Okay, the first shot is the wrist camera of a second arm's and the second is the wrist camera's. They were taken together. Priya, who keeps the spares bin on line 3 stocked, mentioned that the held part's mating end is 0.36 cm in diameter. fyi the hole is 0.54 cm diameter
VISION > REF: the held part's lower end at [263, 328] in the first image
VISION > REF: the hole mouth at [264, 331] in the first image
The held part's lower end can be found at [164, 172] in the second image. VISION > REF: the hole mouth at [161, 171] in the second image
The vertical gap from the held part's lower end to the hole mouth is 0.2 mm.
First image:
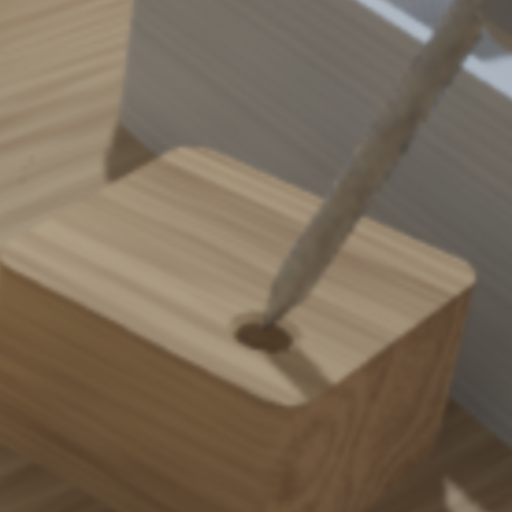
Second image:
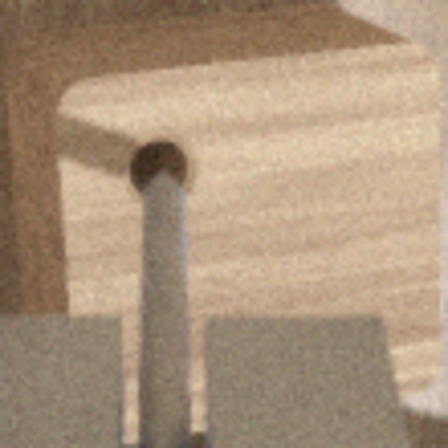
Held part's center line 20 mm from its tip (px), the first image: [368, 168]
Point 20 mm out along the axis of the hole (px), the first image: [296, 149]
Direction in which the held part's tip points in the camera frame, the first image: [-0.32, 0.76, 0.56]
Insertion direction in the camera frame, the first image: [-0.01, 0.86, 0.51]
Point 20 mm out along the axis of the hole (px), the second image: [233, 233]
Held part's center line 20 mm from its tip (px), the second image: [164, 278]
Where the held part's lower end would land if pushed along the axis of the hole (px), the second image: [163, 171]
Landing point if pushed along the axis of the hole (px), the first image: [262, 330]

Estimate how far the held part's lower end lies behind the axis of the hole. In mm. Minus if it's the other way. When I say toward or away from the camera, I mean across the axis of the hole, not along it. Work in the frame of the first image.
0.1

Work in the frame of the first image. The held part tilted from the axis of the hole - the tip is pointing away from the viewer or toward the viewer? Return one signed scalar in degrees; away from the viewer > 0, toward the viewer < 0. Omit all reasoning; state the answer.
0.0

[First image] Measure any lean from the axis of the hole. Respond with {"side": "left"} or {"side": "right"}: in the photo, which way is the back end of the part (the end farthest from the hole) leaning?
{"side": "right"}

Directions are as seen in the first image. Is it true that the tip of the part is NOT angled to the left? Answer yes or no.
no
